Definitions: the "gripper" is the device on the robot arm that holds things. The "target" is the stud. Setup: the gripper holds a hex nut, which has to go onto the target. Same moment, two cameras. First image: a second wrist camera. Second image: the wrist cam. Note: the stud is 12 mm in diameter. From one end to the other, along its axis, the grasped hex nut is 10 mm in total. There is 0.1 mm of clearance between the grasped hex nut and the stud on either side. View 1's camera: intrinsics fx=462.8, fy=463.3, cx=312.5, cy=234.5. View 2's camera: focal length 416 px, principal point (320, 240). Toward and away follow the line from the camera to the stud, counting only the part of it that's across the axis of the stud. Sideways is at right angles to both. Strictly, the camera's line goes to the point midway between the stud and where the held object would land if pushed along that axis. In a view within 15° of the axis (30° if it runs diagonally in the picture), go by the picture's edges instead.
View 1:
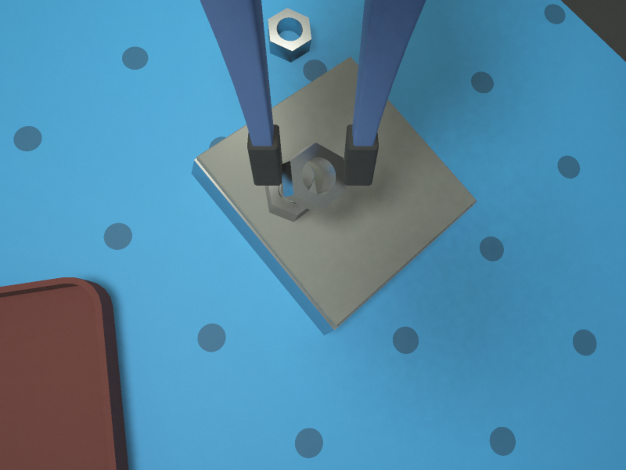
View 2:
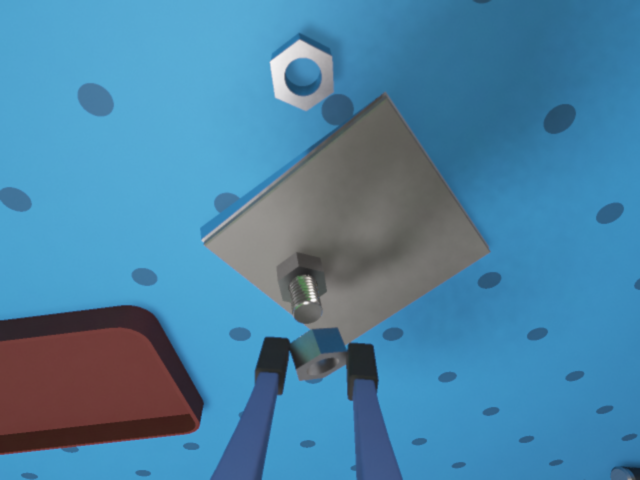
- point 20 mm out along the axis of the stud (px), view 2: (315, 354)
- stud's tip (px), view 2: (307, 313)
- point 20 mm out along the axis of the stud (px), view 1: (309, 150)
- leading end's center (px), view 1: (307, 179)

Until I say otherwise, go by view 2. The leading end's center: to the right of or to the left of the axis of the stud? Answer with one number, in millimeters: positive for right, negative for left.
0.4
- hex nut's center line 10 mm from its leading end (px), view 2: (322, 366)
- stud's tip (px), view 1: (299, 174)
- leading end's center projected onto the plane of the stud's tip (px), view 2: (310, 324)

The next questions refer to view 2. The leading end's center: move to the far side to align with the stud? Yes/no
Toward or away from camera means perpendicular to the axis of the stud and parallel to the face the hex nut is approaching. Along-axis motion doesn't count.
no

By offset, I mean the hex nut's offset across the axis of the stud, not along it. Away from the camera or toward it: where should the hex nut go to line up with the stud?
Toward it

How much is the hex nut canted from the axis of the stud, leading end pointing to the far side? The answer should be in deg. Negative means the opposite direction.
-17

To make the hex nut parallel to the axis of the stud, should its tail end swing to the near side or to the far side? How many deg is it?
near side, 17 deg
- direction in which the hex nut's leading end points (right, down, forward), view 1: [-0.38, -0.01, 0.92]
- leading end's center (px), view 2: (313, 341)
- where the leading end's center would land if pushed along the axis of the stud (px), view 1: (303, 188)
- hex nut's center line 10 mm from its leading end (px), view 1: (318, 176)

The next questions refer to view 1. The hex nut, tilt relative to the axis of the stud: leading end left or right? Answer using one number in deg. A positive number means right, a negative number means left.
-16

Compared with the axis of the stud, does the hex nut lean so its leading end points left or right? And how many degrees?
left, 16 deg

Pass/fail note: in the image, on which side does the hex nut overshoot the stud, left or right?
Right

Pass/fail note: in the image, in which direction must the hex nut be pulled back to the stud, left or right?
Left
